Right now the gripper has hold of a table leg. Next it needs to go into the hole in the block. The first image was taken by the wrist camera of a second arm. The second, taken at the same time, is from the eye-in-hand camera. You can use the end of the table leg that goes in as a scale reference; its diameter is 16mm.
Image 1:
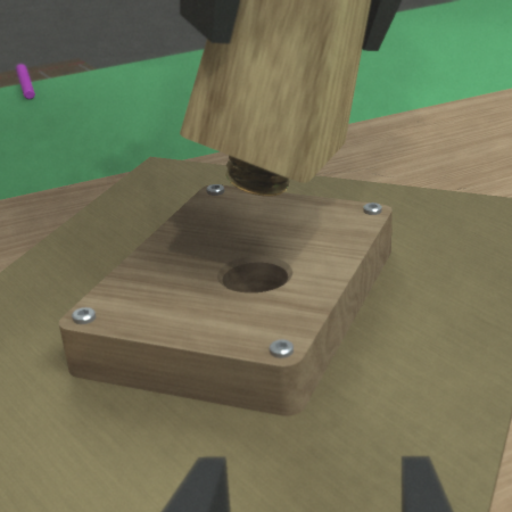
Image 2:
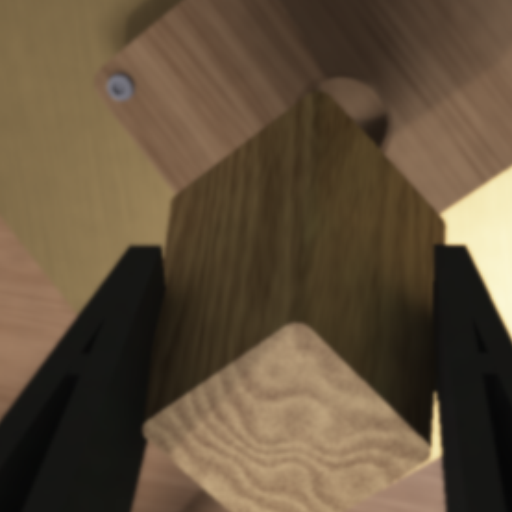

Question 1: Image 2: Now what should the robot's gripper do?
Swing the table leg's rear end 11.7° left and 10.3° toward the top of the picture, pivoting on its tip. Shift the table leg 0.0012 m left and 0.0021 m toward the top of the picture. Then guide it straight in.
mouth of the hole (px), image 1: (255, 273)
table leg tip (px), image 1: (256, 181)
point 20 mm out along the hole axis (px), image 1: (249, 204)
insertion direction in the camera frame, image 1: [0.01, 0.85, 0.52]
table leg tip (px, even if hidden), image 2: (312, 179)
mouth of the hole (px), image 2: (341, 123)
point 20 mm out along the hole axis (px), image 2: (315, 154)
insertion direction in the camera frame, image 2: [0.23, -0.22, 0.95]
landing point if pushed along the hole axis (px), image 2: (347, 134)
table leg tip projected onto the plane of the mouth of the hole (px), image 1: (263, 275)
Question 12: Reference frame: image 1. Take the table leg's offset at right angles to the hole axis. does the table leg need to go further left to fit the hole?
yes
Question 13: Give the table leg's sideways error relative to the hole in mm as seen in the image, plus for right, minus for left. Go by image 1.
+2.0 mm
